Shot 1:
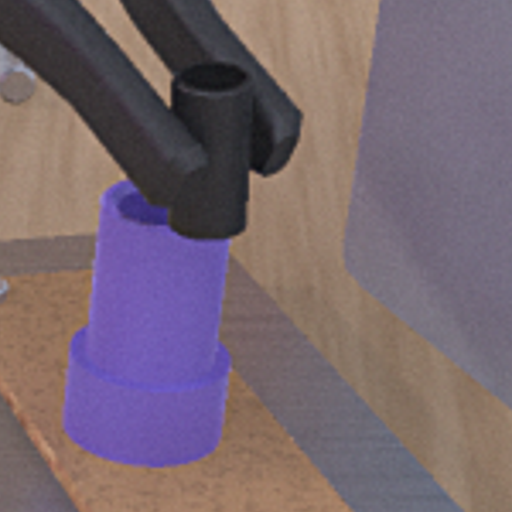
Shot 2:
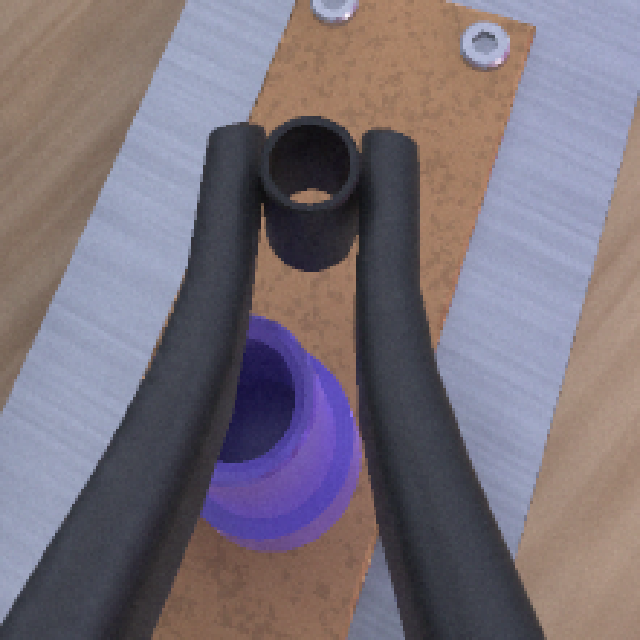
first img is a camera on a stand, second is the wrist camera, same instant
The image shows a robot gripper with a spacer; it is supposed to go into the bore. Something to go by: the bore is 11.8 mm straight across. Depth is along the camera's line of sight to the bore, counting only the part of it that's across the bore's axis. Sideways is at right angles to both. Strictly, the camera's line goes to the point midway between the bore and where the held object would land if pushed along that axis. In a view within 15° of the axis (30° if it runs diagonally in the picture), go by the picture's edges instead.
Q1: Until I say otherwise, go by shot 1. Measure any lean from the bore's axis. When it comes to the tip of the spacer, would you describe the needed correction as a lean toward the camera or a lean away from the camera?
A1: Toward
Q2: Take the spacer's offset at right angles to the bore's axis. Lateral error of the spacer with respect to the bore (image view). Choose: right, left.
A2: Right
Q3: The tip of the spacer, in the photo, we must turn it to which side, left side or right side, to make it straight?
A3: left
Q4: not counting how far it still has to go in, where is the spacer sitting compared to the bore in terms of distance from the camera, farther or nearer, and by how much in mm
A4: nearer, 16.2 mm
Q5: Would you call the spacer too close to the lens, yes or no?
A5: Yes
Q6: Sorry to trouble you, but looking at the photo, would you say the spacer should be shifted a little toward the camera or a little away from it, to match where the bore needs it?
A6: away
